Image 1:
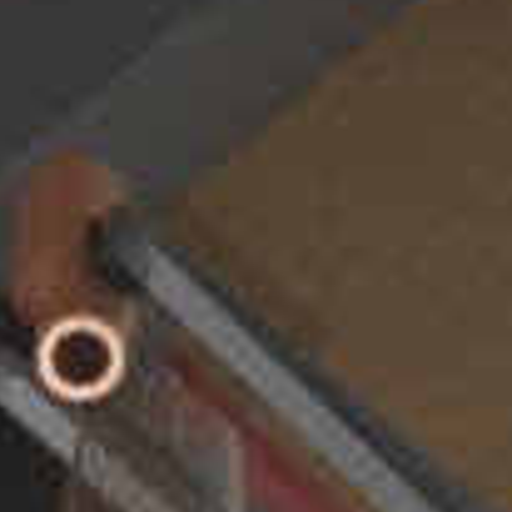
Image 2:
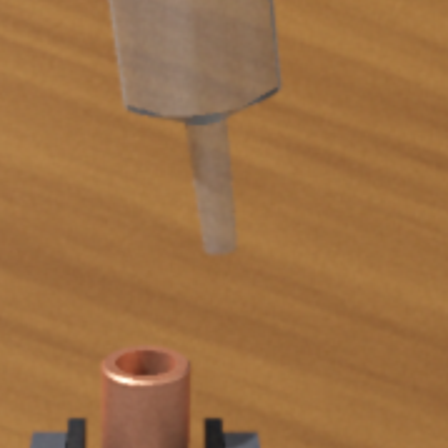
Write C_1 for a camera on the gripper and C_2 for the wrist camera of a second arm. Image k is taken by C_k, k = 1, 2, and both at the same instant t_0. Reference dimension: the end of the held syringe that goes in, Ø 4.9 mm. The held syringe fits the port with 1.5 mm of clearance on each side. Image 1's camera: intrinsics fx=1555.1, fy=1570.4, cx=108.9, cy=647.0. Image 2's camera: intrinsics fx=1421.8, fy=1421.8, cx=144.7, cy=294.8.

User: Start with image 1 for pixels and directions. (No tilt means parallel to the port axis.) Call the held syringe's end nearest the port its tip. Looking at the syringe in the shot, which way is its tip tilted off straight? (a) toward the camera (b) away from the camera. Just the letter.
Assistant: a
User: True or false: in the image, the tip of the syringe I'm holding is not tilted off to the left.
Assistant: True
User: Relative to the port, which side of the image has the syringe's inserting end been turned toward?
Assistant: Right
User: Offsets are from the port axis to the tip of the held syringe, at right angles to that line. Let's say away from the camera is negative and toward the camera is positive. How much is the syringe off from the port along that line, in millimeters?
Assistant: +2 mm
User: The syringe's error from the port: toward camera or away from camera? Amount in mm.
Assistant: Toward camera, 2 mm.
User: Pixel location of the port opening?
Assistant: (81, 358)
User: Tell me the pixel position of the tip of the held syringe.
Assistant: (163, 382)
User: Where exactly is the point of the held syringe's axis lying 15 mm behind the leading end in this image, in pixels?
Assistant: (158, 444)
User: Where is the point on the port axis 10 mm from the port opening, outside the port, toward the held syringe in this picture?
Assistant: (82, 387)
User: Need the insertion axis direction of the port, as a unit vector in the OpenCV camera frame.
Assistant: [-0.03, -0.51, 0.86]
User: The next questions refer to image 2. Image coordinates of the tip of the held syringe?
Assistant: (221, 248)
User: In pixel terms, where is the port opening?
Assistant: (145, 362)
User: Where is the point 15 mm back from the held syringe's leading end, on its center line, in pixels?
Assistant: (206, 128)
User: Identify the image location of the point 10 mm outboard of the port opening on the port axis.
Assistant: (146, 289)
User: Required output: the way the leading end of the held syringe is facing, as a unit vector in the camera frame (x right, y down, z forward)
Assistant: [0.13, 0.92, 0.37]
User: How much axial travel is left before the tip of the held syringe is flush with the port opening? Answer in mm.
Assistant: 17 mm
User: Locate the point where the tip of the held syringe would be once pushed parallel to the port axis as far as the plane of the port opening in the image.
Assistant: (217, 378)
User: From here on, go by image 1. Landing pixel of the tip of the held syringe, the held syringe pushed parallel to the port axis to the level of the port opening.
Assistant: (155, 333)
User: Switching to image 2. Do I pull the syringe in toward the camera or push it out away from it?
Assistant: Push it out away from the camera, 4 mm.
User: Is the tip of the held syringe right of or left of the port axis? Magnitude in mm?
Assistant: 9 mm right
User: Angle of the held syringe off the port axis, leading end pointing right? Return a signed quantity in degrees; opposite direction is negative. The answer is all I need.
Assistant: 8
